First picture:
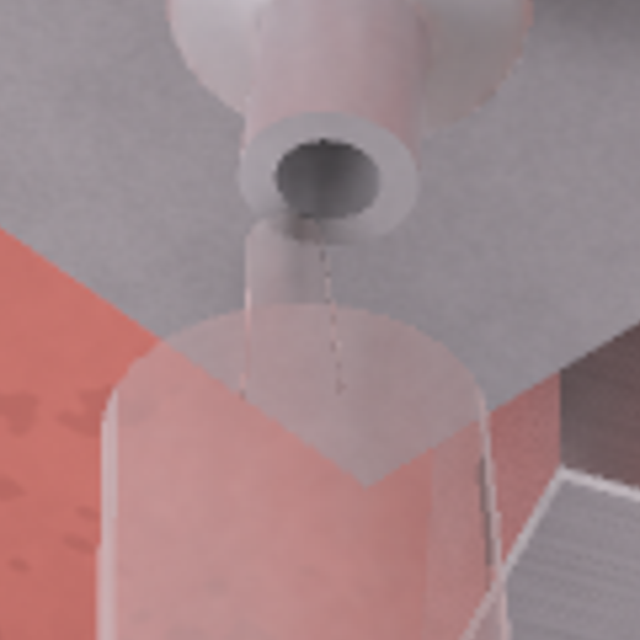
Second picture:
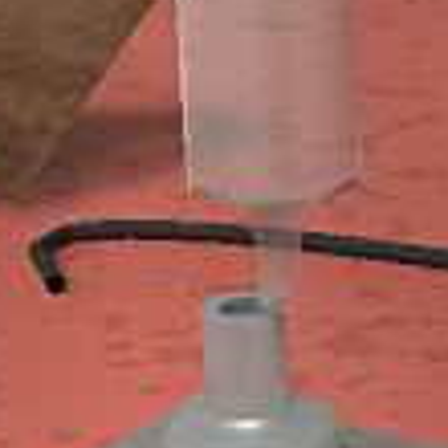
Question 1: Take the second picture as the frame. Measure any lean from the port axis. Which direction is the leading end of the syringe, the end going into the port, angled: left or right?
left

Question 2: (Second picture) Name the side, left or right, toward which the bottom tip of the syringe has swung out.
left

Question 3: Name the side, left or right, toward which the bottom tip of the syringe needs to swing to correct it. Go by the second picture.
right

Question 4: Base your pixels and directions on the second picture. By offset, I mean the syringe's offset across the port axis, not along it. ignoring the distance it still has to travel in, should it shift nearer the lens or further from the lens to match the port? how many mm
further from the lens, 1.8 mm

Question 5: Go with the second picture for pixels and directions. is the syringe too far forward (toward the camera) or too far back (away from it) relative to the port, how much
too far forward, 1.8 mm

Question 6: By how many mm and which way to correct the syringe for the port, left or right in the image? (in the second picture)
4.3 mm left

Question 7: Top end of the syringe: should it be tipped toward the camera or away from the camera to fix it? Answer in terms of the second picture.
toward

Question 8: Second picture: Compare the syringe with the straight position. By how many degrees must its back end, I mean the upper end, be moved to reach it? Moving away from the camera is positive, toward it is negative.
-7°

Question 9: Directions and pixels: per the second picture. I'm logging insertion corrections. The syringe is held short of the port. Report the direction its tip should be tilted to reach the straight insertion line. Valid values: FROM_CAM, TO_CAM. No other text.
FROM_CAM
